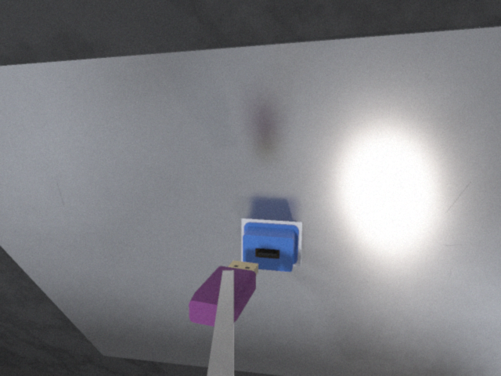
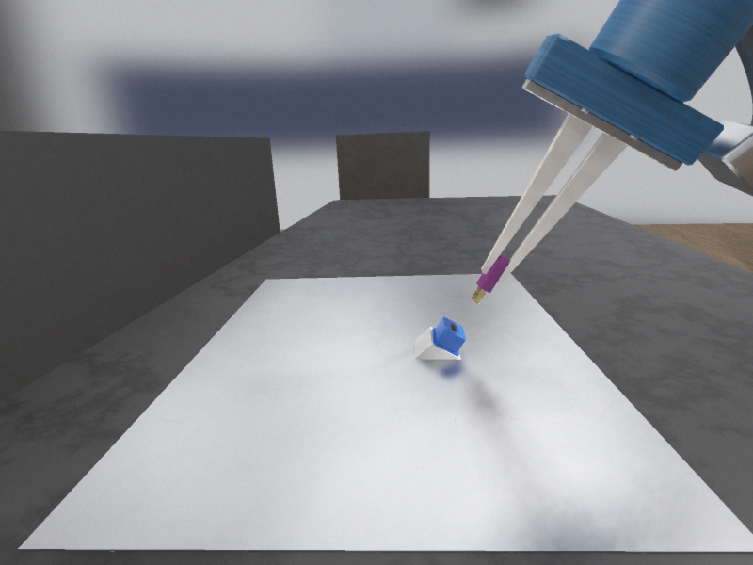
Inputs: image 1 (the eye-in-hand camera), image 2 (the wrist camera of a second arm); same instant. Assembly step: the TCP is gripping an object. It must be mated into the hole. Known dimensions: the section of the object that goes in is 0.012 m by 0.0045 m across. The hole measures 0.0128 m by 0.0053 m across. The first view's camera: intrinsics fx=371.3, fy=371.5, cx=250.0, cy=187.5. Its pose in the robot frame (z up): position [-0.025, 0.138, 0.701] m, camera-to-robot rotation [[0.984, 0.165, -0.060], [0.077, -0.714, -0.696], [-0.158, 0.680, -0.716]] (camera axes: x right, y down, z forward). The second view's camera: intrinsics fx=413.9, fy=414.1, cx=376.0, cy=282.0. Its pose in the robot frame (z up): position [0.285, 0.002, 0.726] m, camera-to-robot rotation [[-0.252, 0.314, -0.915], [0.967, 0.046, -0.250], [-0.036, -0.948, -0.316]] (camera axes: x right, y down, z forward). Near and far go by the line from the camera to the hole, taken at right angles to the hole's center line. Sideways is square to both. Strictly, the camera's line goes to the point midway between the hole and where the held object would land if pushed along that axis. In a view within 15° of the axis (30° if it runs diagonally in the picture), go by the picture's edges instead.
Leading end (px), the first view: [245, 266]
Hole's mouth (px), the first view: [267, 253]
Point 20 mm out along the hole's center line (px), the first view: [261, 270]
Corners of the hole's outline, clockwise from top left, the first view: [255, 247], [279, 249], [279, 259], [255, 257]
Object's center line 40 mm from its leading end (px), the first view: [210, 312]
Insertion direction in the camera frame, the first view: [0.18, -0.24, 0.95]
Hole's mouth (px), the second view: [454, 327]
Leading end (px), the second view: [474, 301]
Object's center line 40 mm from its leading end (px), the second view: [502, 257]
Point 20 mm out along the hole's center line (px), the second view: [467, 307]
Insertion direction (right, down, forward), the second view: [-0.45, 0.83, 0.32]
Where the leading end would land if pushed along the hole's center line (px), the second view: [458, 326]
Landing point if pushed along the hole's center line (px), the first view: [255, 244]
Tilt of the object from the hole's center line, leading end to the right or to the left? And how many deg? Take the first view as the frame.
Right, 7 degrees
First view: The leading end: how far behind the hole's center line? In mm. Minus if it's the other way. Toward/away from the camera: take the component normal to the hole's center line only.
-2.1
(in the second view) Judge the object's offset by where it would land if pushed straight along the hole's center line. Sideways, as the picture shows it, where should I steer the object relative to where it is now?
Further left
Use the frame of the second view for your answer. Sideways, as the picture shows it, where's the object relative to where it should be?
Too far right
